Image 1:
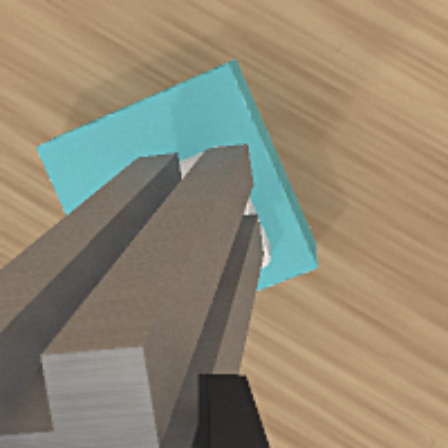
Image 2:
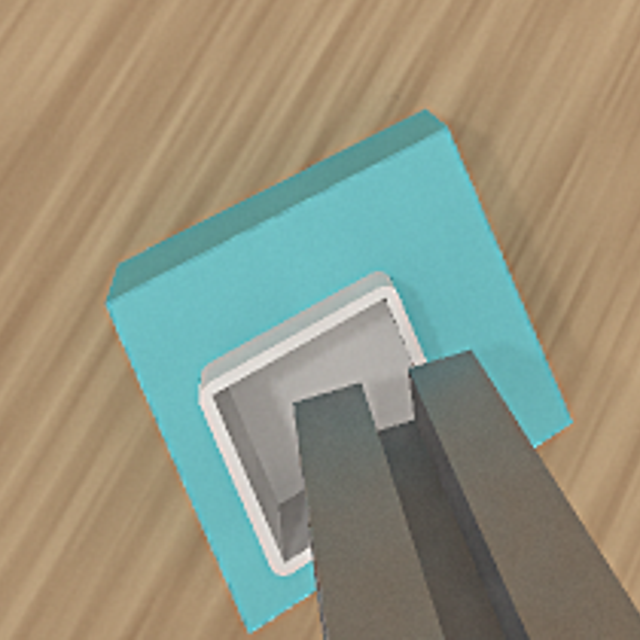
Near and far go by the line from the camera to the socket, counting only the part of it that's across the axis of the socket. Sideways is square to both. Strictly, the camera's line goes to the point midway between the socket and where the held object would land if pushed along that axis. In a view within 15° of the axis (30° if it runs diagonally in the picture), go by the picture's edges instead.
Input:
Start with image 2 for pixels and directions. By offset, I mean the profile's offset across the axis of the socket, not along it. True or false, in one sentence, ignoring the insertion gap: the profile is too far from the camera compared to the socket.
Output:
True, it is too far from the camera.
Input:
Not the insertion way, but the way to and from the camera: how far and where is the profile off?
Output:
7 mm too far from the camera
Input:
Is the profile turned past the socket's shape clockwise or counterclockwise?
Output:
clockwise
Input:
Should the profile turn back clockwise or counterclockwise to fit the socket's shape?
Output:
counterclockwise
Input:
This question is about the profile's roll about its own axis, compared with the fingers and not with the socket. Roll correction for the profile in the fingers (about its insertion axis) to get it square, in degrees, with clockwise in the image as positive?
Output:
9°
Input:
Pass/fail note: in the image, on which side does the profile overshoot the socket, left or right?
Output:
Right
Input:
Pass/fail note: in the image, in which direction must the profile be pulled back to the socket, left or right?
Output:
Left
